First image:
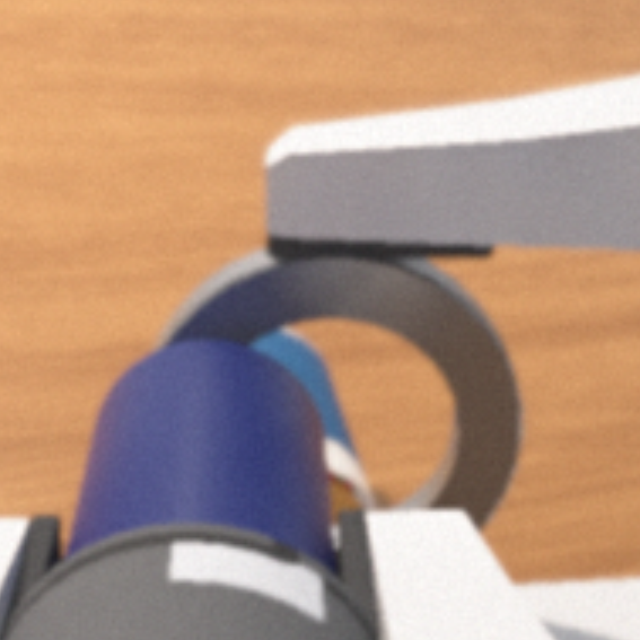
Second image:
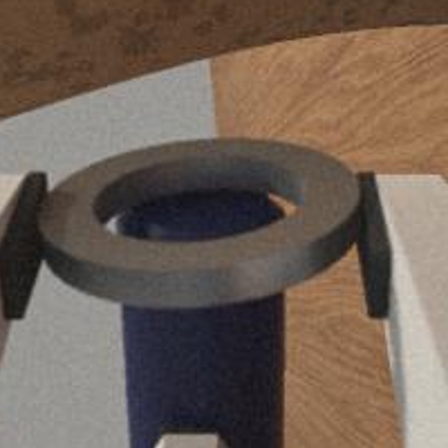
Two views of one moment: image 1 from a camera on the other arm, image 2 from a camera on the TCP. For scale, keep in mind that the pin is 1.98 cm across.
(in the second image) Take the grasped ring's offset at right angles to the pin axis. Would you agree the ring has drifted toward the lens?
Yes
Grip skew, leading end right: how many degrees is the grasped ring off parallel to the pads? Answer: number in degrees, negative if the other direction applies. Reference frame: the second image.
+4.0
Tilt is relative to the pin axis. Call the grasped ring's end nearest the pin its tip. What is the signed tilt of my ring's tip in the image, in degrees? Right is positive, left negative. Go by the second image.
4.0°
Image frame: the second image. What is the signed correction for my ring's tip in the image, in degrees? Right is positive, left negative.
-4.0°
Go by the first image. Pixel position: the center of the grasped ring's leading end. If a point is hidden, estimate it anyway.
(329, 439)
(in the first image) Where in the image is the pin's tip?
(210, 441)
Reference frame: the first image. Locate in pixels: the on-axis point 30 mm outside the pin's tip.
(217, 324)
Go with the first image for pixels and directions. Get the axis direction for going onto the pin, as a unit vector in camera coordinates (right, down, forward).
[0.01, 0.47, -0.88]
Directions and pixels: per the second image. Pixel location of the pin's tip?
(201, 202)
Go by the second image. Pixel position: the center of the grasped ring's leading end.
(202, 230)
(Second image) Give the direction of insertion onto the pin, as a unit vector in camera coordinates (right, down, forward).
[-0.01, 0.91, 0.43]
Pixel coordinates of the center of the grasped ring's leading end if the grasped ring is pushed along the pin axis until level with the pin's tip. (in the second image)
(202, 241)
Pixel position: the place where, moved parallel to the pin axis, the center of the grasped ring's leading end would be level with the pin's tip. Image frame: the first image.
(330, 445)
